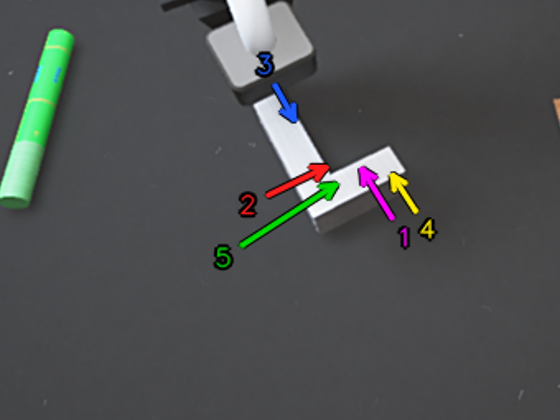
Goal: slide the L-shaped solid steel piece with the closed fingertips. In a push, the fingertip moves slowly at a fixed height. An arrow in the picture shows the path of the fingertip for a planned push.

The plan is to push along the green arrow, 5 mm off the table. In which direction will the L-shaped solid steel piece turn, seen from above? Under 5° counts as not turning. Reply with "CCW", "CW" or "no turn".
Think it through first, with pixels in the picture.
The push goes from (241, 245) to (335, 184).
In the picture, it goes mostly right.
The center of mass is at (318, 165). Projected to the push's height, it's at (320, 171).
The push's line passes below the center of mass.
Pushing right, below the center of mass, turns it counterclockwise.
Answer: CCW
